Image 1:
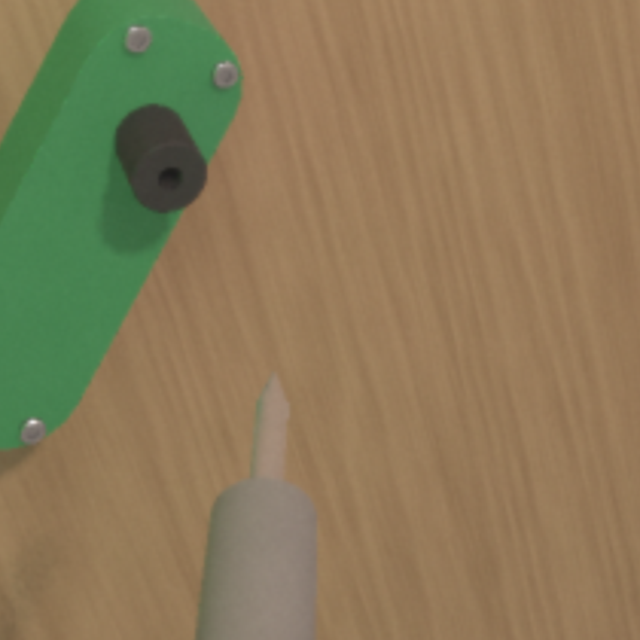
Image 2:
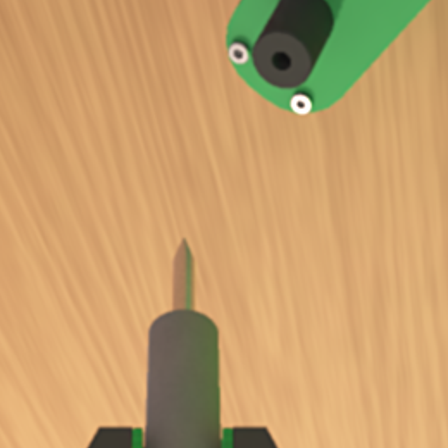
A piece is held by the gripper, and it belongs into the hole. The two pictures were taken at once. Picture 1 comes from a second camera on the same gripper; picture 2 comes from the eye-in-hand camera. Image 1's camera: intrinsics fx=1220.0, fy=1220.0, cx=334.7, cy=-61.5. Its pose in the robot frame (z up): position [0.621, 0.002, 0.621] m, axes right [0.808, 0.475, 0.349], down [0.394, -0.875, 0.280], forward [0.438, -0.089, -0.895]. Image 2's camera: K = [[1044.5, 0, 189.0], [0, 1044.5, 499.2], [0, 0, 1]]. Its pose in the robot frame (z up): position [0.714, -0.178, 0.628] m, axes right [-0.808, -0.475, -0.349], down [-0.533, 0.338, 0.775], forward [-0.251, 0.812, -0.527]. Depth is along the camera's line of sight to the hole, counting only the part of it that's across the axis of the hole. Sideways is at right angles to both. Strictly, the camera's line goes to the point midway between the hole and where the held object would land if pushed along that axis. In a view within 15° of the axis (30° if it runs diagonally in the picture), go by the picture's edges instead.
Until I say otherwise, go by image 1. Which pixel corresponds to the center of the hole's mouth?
(170, 178)
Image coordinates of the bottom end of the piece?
(274, 374)
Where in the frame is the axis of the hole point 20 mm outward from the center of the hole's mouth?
(204, 246)
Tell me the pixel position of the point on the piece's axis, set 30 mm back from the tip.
(258, 596)
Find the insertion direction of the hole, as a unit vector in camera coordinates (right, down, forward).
[-0.35, -0.28, 0.89]
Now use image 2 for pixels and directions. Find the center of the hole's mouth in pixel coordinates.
(281, 61)
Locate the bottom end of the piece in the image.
(183, 238)
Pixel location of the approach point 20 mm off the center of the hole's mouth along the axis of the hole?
(246, 125)
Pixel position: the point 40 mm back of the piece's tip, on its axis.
(183, 434)
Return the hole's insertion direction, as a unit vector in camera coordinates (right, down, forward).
[0.35, -0.78, 0.53]
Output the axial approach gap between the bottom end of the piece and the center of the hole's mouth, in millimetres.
50 mm
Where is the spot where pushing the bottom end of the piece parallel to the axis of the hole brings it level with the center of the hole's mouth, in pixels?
(279, 64)
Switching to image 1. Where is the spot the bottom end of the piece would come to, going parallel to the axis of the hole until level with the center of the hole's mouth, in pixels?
(172, 174)
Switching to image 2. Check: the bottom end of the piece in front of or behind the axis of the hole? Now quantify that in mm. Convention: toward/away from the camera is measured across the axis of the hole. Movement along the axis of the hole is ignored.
Behind, 1 mm
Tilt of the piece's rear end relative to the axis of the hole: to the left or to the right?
Right
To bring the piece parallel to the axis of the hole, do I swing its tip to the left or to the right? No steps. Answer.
Right
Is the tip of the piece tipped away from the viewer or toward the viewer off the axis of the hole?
Away
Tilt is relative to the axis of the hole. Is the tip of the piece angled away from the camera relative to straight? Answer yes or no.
yes
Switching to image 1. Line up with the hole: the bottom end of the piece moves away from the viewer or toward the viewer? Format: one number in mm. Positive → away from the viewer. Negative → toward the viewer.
1
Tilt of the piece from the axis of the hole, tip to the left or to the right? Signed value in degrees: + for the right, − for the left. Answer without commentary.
19.6
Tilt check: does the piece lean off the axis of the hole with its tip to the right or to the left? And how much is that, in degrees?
Right, 19.6°
